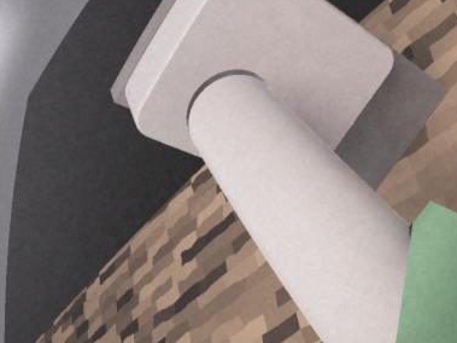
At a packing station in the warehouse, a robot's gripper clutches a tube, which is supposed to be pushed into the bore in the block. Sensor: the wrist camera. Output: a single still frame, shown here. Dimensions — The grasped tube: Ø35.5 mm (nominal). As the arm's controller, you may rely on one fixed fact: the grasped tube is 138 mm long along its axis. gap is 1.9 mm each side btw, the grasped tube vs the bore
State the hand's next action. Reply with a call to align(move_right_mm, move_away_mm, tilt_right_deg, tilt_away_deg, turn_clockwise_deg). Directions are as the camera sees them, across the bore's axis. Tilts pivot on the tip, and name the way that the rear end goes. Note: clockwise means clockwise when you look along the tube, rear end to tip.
align(0.7, 12.3, -2, 3, 0)
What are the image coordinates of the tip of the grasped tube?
[233, 118]
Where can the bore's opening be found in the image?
[230, 111]
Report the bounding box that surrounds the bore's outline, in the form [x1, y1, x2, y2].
[186, 69, 272, 151]
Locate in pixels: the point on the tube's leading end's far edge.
[255, 149]
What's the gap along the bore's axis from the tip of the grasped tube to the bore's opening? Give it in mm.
23 mm
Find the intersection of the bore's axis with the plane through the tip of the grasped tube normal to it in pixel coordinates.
[249, 138]
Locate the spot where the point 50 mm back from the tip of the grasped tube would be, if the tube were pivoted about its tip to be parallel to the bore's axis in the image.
[286, 193]
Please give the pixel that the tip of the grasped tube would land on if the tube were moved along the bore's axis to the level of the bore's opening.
[215, 92]
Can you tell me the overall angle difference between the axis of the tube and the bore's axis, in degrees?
3°
